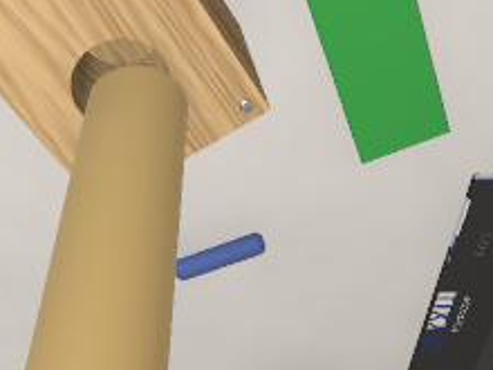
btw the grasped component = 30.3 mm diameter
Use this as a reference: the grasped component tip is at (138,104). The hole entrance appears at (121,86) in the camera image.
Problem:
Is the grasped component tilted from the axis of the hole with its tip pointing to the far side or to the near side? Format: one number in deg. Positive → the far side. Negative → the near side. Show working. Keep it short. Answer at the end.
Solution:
If it were straight, the grasped component would be seen about 28° from end-on
It's seen about 38° from end-on
Its back end leans 38 - 28 = 10° to the far side, so its tip points to the near side
Final answer: -10
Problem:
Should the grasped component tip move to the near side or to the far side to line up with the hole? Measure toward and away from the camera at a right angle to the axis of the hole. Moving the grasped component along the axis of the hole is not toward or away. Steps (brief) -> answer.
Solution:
Tip at (138,104), hole at (121,86)
Gap along the axis ≈ 3.9 mm
Pushed straight in, it lands at (137,98)
Its miss has a component of 13.3 px to the far side
Scale that way ≈ 2.94 px/mm
Offset = 13.3 / 2.94 = 4.5 mm
Final answer: near side
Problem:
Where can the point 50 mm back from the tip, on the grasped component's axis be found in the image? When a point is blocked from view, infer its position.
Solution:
(119,224)
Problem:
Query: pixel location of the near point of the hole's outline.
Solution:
(118,38)
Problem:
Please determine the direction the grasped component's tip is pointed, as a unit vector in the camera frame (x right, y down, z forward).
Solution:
[0.13, -0.69, 0.71]
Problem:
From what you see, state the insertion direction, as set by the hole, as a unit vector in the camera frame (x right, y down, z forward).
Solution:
[0.01, -0.57, 0.82]
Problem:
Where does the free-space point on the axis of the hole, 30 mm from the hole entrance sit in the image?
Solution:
(122,136)
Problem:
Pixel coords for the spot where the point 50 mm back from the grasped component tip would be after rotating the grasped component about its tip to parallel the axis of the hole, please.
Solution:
(144,199)
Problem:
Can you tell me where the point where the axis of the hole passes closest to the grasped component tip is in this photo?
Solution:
(121,92)
